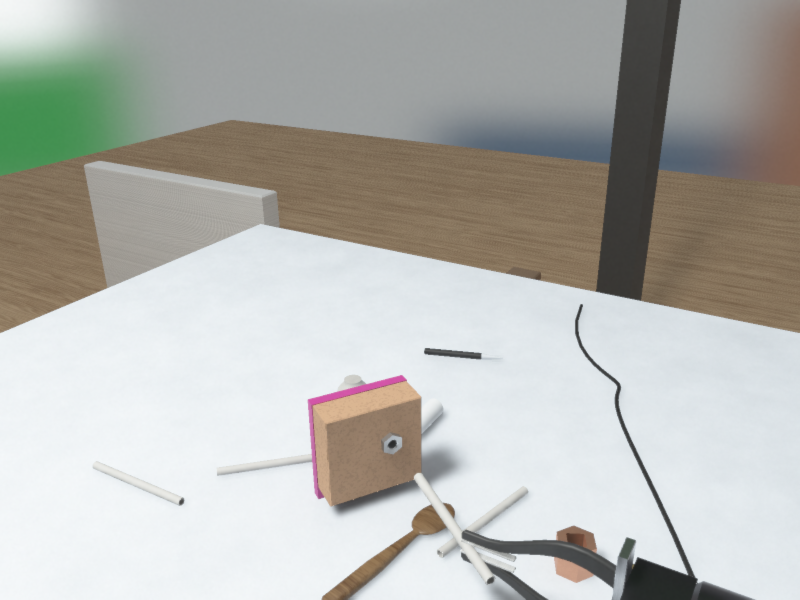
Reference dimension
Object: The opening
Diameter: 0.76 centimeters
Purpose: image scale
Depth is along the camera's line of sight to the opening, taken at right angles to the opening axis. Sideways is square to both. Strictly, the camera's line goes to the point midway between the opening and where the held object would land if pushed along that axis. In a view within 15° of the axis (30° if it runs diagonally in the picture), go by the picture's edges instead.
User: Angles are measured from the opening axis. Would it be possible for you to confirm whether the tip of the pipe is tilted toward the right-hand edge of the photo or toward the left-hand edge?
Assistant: It is tilted toward the right-hand edge.
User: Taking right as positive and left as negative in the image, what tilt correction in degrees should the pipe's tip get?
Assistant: -3°
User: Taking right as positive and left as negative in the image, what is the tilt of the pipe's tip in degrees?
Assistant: 3°
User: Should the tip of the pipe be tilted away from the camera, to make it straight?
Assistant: Yes
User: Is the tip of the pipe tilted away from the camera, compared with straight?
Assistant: No
